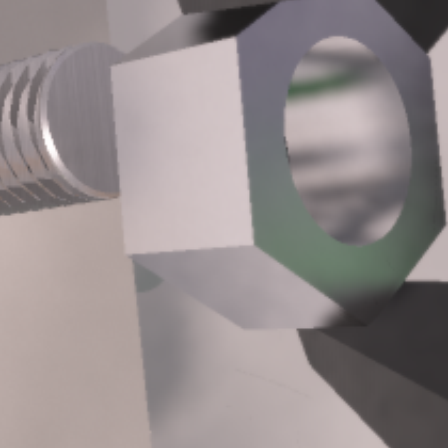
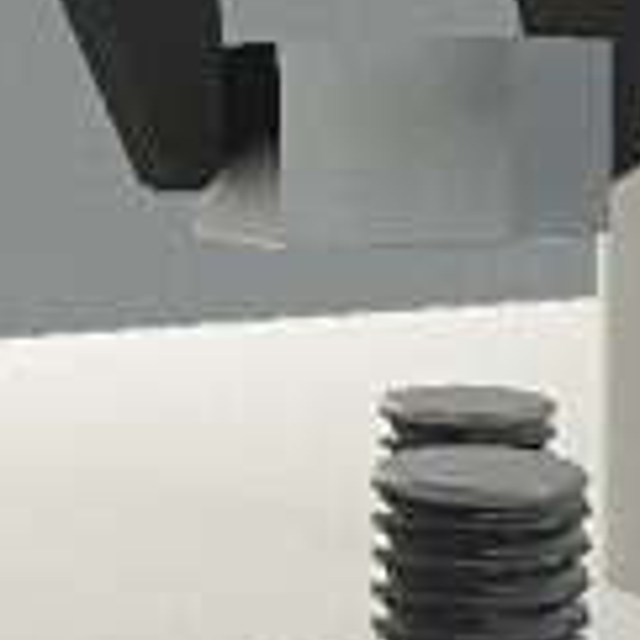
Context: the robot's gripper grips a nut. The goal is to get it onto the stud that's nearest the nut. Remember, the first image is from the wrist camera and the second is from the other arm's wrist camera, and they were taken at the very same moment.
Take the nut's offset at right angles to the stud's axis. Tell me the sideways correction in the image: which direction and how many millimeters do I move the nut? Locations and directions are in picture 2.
Right, 7.3 mm
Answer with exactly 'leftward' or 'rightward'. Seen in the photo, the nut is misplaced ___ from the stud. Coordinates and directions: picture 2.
leftward
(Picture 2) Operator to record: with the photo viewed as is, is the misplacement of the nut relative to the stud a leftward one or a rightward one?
Leftward
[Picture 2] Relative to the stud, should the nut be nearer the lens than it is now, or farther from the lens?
Nearer
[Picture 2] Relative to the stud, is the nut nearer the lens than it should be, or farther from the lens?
Farther
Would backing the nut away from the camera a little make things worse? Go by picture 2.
Yes
